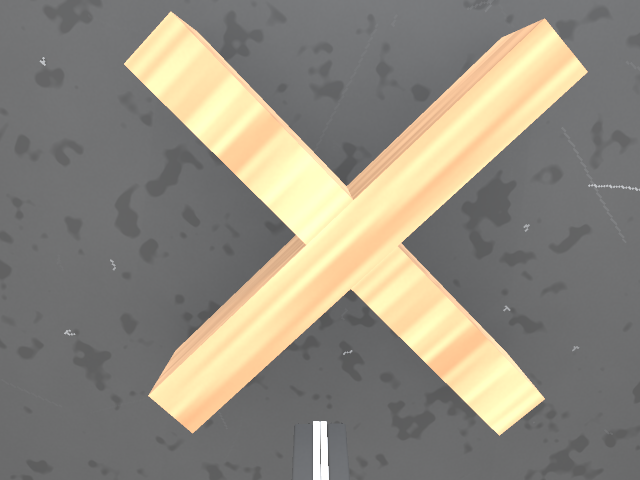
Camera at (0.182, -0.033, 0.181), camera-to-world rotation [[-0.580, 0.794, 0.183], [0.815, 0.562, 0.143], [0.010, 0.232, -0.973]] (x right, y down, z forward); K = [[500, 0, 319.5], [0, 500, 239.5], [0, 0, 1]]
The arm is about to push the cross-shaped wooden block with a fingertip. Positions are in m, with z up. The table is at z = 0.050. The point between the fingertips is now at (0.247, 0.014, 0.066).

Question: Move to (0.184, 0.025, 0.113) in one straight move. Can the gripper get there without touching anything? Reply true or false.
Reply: true

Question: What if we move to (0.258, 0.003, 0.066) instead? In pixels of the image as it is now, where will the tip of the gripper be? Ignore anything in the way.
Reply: (261, 445)
